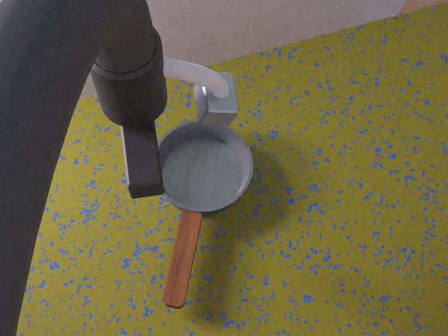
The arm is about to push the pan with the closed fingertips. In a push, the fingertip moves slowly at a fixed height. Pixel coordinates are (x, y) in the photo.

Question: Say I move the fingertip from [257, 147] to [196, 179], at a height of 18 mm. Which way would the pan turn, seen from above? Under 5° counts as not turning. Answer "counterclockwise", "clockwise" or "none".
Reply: none
